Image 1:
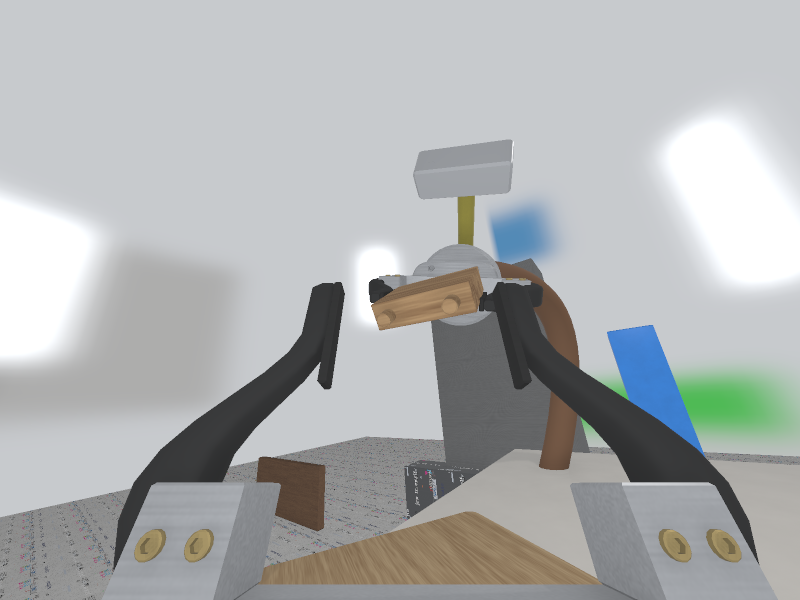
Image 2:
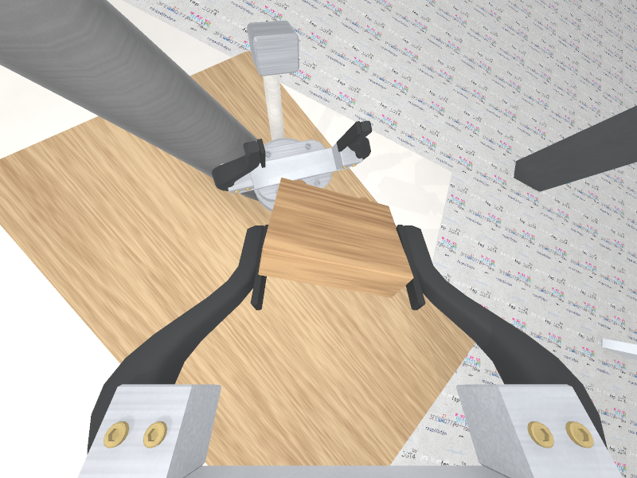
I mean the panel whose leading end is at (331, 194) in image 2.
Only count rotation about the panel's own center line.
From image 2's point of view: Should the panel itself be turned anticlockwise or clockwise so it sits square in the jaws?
anticlockwise
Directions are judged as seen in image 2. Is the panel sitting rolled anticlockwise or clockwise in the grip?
clockwise
